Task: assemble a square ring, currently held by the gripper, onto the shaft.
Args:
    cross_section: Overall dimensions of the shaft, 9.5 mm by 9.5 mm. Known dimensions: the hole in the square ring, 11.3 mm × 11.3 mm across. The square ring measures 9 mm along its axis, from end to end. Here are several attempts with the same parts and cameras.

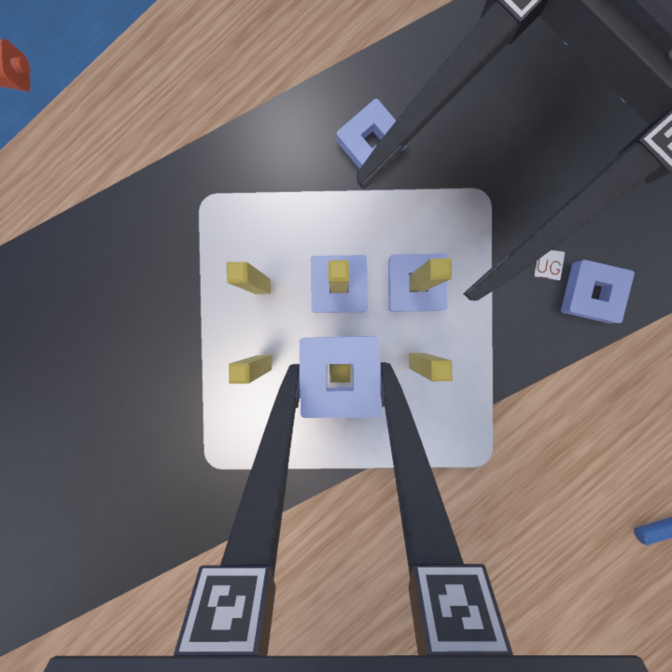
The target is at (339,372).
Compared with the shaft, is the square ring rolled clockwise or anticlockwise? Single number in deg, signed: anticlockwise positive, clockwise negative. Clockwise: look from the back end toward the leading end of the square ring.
0
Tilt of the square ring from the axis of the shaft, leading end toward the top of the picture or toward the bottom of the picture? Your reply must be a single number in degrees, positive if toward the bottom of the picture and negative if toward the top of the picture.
0
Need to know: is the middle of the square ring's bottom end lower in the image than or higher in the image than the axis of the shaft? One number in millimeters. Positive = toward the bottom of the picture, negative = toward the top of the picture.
0.0
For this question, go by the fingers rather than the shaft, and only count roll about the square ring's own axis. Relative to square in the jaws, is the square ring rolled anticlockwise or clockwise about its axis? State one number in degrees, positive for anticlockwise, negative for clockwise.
0

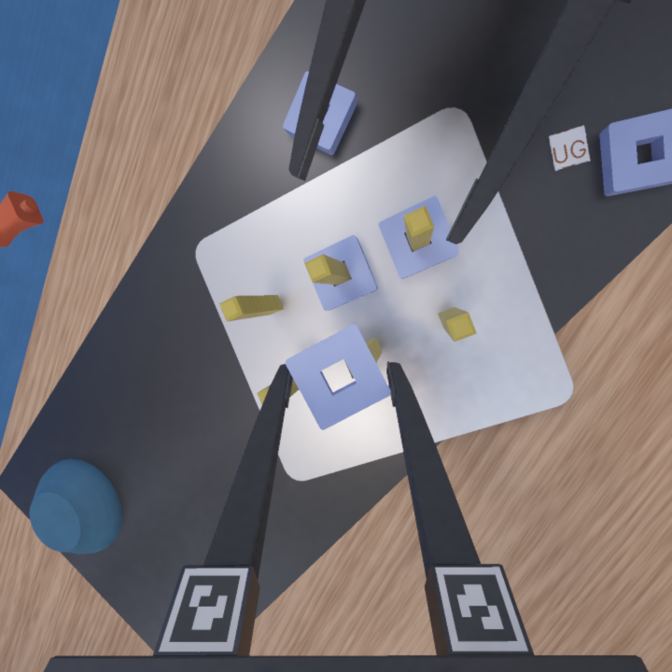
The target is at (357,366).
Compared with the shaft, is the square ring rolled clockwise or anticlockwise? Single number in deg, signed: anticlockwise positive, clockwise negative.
5
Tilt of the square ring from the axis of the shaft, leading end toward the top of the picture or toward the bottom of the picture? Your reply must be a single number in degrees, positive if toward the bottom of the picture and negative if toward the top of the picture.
6
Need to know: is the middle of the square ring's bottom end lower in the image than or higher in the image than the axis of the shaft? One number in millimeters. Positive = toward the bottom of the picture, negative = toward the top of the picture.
3.2
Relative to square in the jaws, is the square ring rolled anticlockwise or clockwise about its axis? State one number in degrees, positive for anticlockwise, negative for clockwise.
27

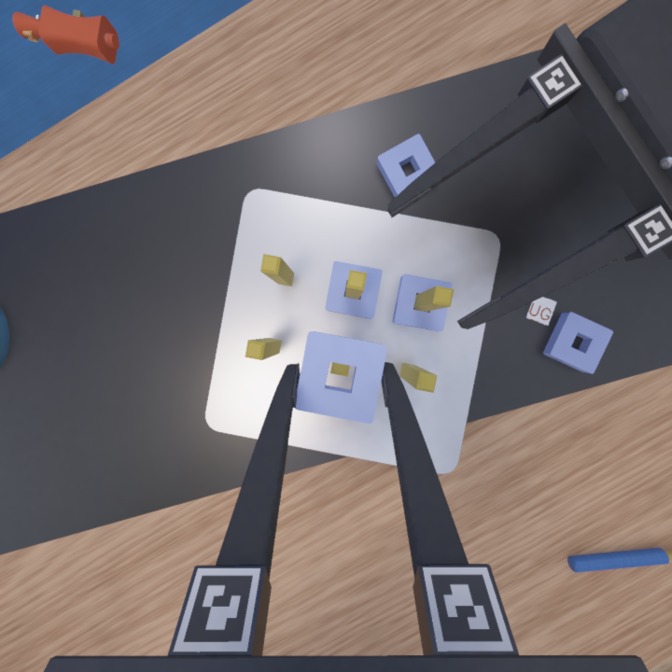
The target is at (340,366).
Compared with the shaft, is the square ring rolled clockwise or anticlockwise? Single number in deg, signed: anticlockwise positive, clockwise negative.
0
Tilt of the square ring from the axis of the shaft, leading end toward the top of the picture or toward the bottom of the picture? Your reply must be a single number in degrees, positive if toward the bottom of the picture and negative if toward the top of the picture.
0
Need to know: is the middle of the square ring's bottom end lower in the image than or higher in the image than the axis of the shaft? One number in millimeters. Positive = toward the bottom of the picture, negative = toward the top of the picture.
0.0
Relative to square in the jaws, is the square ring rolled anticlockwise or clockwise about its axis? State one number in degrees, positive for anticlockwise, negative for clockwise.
-11

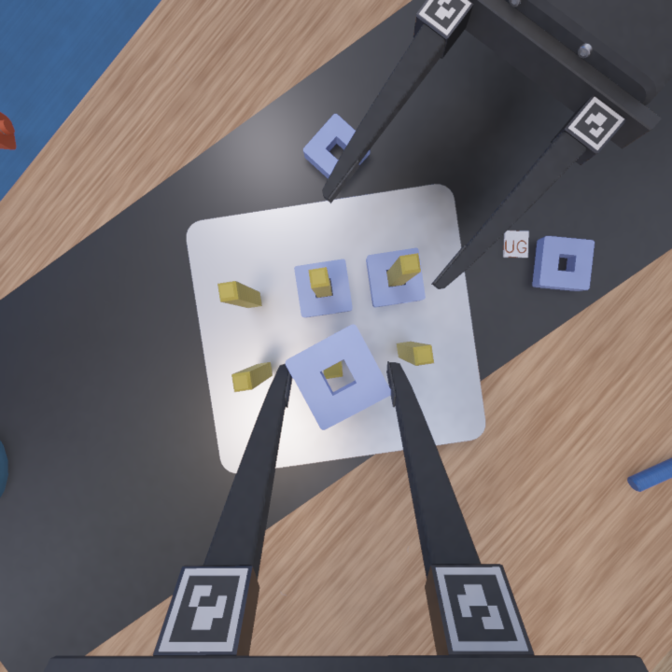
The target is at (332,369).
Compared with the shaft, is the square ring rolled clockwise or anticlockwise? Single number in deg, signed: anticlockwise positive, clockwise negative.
20
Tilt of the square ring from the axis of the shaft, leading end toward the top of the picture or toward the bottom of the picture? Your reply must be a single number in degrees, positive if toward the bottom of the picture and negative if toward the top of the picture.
0
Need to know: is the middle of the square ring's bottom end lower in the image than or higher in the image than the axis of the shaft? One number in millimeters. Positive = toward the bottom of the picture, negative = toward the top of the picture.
-0.2
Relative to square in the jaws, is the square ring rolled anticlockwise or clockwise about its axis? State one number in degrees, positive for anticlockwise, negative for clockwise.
27

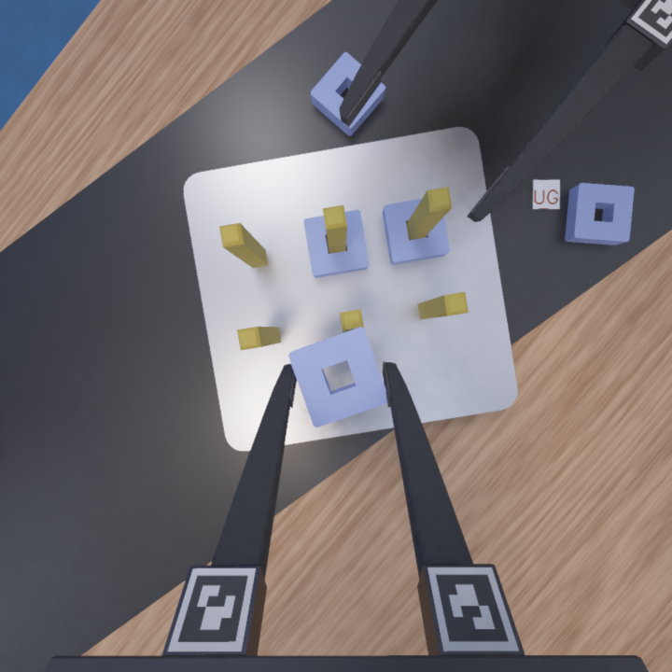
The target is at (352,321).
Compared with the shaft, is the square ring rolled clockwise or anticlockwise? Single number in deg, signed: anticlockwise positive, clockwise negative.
10
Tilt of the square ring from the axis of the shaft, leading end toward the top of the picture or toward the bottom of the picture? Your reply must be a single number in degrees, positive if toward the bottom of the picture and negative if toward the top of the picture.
0
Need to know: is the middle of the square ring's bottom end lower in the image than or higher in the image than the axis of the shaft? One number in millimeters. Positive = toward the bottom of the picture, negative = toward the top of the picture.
23.4
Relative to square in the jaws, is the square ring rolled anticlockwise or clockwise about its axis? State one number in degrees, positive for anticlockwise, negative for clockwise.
19

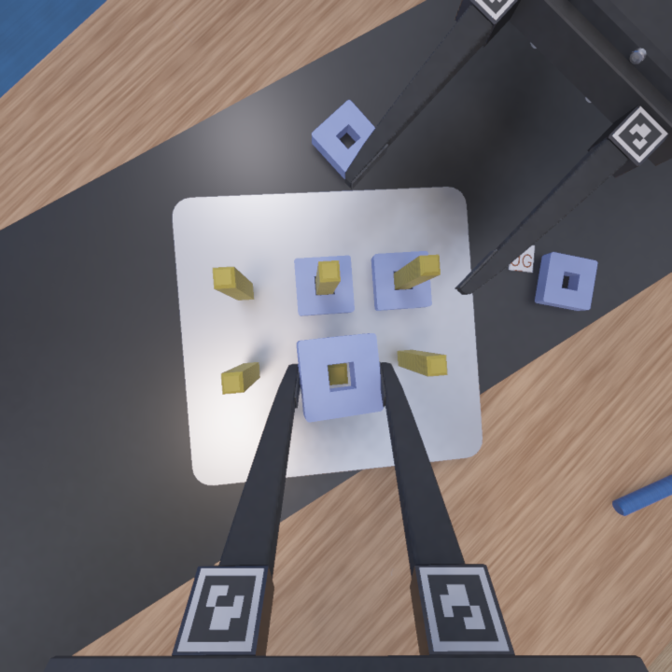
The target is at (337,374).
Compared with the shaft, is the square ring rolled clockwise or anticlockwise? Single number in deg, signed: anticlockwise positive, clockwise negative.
2
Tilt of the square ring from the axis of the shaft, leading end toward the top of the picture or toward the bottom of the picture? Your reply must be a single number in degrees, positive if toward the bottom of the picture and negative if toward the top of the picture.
1
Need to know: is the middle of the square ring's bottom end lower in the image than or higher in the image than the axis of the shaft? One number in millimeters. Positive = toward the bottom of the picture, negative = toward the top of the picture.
-0.5
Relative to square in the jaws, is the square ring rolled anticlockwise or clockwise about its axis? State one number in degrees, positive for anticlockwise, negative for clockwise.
5
